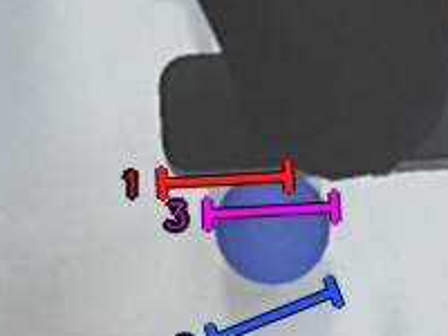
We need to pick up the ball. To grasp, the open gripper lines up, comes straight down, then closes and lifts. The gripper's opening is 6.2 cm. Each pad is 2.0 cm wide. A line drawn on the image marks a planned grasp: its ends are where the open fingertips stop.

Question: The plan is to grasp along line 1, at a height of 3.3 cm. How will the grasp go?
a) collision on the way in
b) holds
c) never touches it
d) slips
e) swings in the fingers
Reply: a
